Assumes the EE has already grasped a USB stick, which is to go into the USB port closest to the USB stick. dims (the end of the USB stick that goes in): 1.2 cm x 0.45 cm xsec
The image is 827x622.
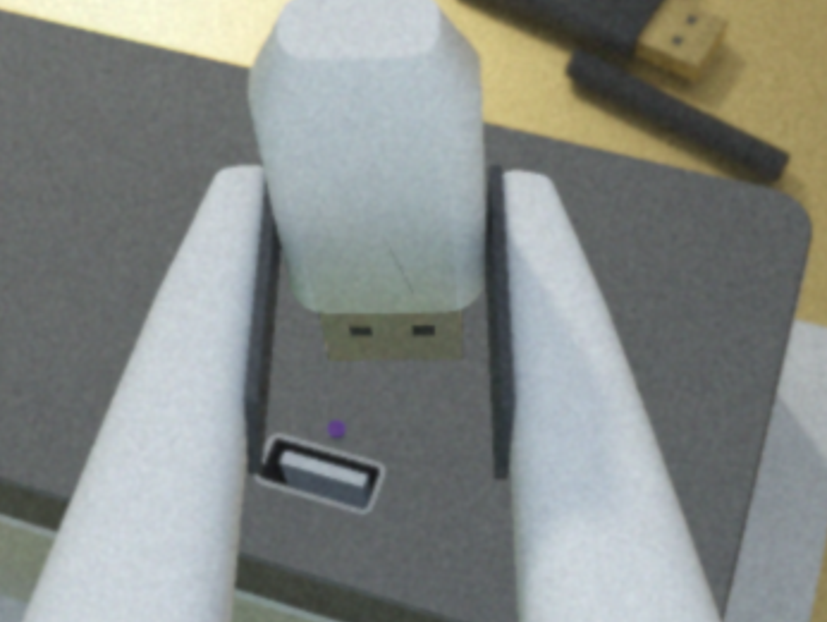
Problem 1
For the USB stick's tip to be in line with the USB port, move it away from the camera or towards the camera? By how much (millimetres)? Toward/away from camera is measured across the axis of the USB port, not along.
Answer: 5.7 mm away

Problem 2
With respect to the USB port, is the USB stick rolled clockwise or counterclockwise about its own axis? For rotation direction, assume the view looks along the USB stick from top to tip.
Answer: Counterclockwise

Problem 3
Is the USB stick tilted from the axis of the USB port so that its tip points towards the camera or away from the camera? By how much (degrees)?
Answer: 0°

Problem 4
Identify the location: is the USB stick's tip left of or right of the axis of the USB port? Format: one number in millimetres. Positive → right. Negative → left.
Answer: 10.0

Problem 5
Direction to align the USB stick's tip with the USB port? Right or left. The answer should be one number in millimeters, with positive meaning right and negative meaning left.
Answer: -10.0

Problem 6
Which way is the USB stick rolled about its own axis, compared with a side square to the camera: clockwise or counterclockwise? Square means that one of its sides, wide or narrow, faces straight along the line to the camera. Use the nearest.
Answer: Clockwise
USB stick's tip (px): [396, 338]
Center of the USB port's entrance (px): [320, 473]
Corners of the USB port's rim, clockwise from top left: [274, 436], [382, 468], [366, 510], [257, 478]
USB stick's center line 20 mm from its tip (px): [381, 218]
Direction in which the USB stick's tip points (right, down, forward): [0.05, 0.56, 0.83]
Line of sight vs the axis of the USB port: 24°
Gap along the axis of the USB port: 37.6 mm
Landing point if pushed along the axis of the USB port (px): [421, 500]
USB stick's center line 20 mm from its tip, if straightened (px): [378, 219]
